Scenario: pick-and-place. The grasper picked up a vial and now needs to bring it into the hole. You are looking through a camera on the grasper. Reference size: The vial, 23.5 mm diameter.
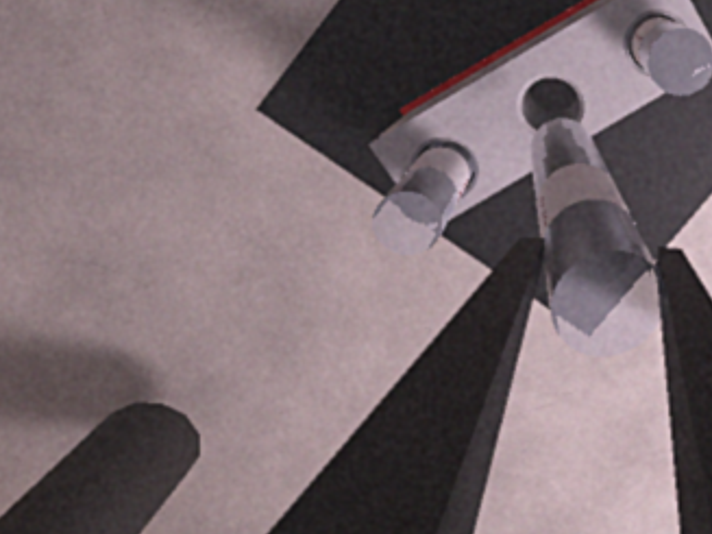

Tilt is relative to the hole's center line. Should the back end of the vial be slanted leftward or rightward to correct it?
It should be slanted leftward.

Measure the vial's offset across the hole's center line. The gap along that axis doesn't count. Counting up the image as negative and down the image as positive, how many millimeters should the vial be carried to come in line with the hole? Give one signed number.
-6.9 mm

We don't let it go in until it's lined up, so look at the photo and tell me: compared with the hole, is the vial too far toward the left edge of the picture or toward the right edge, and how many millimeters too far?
Toward the right edge, 5.4 mm

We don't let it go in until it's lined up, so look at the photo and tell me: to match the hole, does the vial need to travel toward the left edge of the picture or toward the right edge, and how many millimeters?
Toward the left edge, 5.4 mm

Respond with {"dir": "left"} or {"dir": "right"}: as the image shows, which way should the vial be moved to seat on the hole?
{"dir": "left"}
